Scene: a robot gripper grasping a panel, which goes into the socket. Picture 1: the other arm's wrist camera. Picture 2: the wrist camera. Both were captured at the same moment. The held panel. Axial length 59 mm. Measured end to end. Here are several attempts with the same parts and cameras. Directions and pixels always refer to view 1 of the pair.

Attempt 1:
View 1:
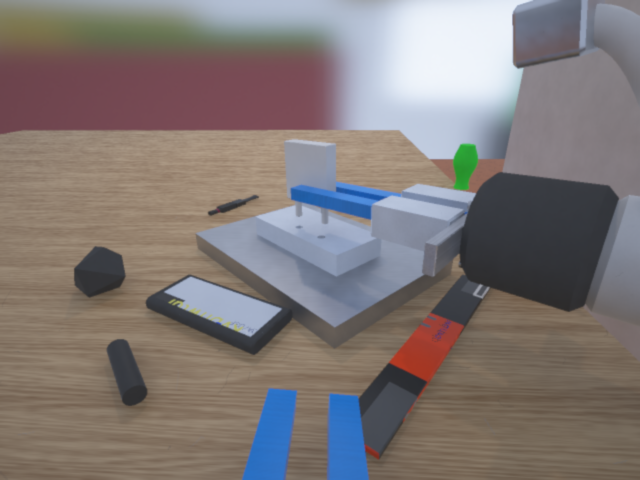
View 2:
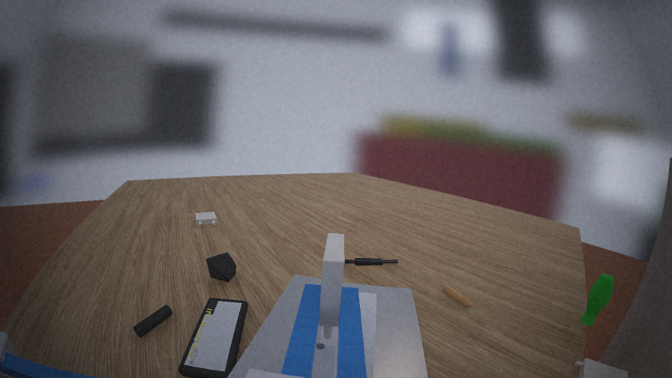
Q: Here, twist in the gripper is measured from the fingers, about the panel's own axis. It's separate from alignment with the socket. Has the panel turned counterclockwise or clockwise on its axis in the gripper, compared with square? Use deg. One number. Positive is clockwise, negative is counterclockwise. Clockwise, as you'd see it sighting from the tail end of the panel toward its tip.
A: 0
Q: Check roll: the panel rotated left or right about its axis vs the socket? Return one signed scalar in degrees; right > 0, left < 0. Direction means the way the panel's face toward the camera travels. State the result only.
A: 7
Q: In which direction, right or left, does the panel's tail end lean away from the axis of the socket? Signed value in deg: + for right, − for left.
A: -1
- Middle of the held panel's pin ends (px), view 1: (311, 219)
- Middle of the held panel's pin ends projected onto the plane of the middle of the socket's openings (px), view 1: (311, 231)
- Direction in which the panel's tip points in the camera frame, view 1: [0.02, 0.92, 0.40]
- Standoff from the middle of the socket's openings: 9.9 mm

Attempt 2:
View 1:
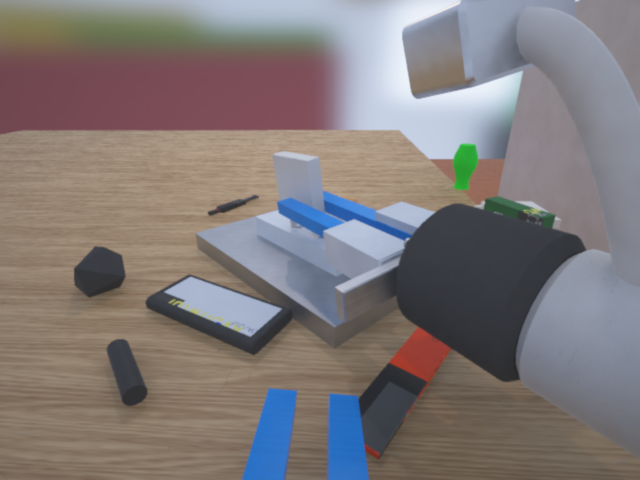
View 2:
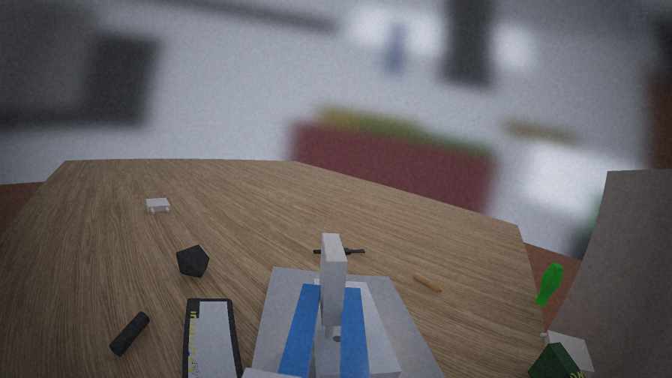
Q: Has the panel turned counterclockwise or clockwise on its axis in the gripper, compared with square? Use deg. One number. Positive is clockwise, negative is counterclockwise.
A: -7
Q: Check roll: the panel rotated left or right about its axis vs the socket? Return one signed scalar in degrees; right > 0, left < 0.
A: -1
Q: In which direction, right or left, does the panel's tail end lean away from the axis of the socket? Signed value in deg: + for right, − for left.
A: -6
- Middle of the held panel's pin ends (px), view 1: (304, 231)
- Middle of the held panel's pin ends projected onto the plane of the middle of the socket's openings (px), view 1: (305, 234)
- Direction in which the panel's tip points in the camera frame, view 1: [0.10, 0.89, 0.44]
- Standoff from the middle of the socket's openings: 2.7 mm

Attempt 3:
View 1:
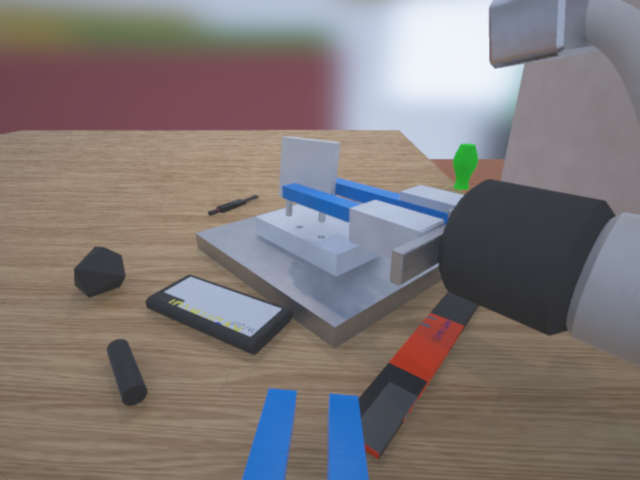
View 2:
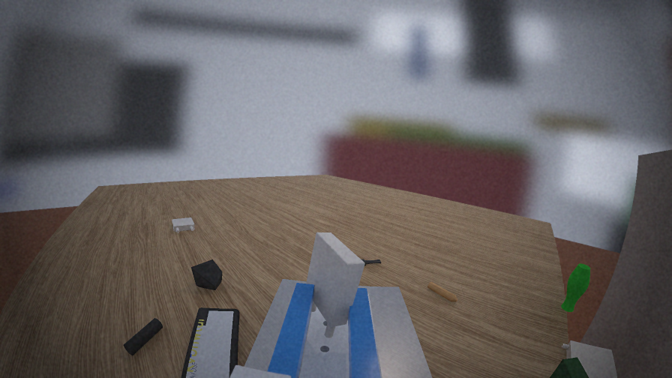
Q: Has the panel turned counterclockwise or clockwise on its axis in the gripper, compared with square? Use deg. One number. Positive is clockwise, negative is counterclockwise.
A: -29
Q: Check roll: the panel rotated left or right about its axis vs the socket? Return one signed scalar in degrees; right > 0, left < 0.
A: 29
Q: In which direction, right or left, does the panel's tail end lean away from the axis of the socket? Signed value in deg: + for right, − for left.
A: 6
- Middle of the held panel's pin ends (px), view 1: (304, 218)
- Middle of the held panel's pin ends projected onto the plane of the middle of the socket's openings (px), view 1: (305, 233)
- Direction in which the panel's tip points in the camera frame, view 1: [-0.09, 0.94, 0.33]
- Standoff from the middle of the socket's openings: 12.5 mm

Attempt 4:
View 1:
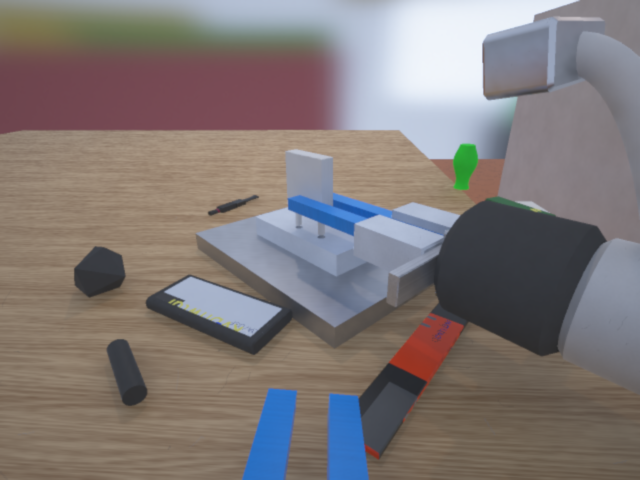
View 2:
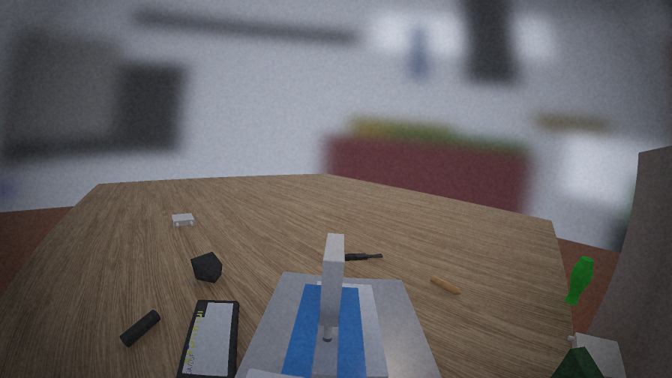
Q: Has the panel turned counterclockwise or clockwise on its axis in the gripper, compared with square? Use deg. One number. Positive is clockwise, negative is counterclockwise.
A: 0
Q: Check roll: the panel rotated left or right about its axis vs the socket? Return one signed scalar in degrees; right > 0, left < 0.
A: 0
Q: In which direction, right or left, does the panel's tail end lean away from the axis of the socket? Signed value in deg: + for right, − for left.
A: 0
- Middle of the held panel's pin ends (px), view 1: (309, 229)
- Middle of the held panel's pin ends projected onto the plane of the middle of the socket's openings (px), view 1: (309, 231)
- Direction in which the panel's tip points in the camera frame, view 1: [0.01, 0.91, 0.41]
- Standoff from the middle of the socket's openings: 2.1 mm

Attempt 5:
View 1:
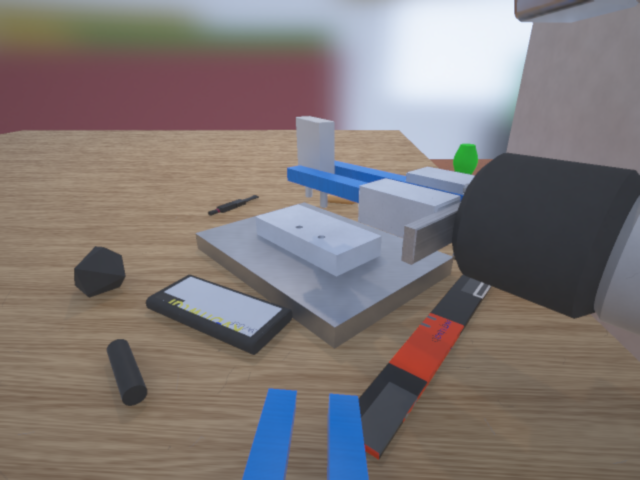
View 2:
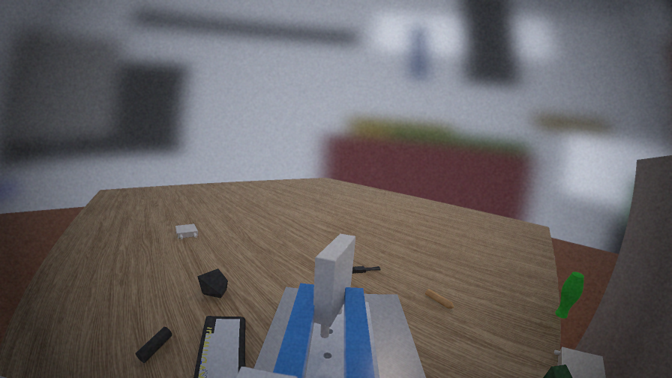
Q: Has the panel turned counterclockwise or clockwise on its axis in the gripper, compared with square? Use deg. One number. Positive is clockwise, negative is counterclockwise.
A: 17
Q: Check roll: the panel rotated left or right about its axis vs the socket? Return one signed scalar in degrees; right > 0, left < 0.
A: -17
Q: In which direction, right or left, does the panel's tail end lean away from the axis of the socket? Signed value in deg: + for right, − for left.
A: -1
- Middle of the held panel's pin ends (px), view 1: (316, 201)
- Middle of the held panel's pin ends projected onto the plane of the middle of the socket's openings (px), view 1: (316, 234)
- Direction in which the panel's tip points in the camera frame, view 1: [0.02, 0.91, 0.41]
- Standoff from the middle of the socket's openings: 26.5 mm

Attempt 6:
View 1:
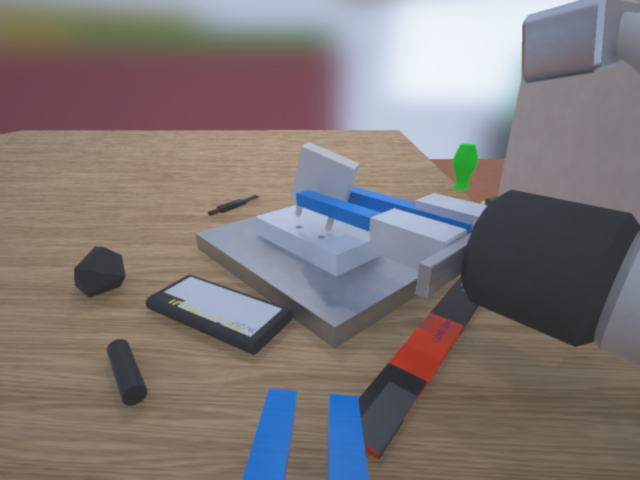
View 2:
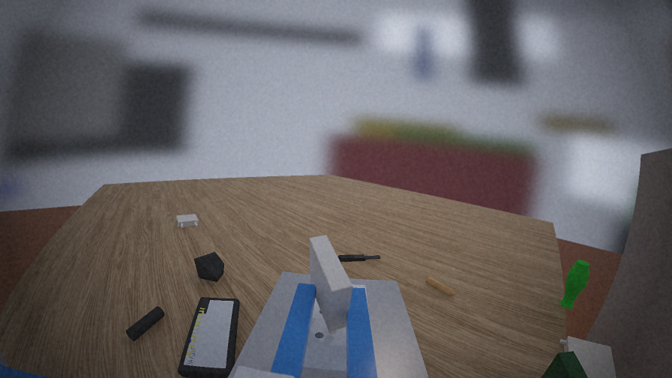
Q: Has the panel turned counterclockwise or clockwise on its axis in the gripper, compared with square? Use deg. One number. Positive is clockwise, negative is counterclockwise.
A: -23
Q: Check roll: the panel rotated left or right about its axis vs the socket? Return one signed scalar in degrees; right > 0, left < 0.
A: 24
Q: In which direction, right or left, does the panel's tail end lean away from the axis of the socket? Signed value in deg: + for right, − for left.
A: 13
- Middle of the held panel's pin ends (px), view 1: (312, 222)
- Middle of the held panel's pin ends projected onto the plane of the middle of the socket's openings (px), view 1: (312, 230)
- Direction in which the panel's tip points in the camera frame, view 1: [-0.22, 0.75, 0.62]
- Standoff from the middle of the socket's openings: 7.6 mm
